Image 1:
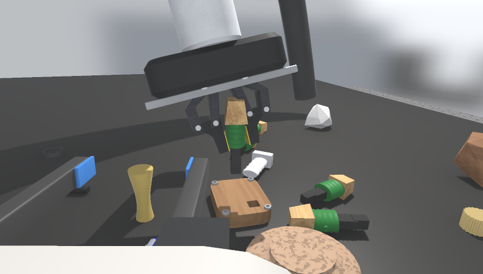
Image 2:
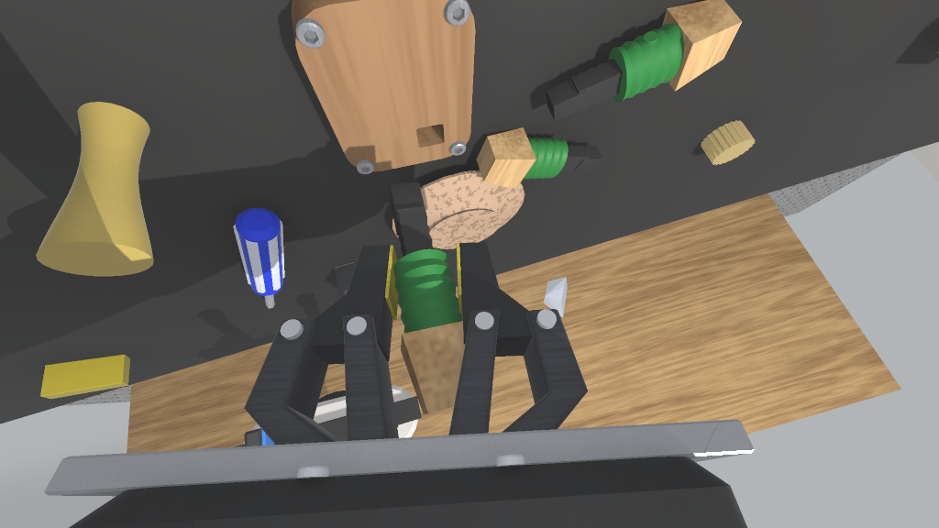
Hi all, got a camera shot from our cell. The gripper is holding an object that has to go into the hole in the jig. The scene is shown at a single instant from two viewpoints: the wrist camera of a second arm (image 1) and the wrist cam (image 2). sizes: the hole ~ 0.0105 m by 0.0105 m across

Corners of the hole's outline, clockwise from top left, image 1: [246, 201], [257, 200], [260, 206], [249, 207]

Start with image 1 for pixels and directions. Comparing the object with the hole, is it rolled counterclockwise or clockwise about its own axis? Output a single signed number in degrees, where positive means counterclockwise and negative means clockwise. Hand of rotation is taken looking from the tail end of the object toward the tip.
-10

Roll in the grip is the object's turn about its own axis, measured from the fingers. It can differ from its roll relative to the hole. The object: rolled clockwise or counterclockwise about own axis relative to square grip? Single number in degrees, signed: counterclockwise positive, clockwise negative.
-10
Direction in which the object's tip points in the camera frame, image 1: [-0.01, 0.94, 0.33]
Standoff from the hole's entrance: 29.1 mm
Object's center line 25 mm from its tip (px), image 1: [235, 146]

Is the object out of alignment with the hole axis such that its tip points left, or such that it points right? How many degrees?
Right, 1°

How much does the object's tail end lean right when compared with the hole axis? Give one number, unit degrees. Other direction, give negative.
-1

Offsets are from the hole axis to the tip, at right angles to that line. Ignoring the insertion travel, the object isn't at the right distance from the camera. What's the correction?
Bring it closer to the camera.

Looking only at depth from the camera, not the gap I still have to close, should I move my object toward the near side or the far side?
Toward the near side.
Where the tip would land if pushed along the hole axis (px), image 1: [235, 199]
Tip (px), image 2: [404, 191]
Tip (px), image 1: [235, 171]
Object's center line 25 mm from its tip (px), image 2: [419, 260]
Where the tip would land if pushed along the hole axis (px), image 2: [387, 123]
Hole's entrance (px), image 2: [430, 136]
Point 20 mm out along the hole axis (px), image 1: [254, 184]
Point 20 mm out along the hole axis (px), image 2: [443, 177]
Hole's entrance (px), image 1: [253, 203]
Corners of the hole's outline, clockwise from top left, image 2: [415, 128], [443, 123], [444, 142], [419, 148]

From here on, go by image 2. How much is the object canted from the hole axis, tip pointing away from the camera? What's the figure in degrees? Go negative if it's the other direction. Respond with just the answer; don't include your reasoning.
1
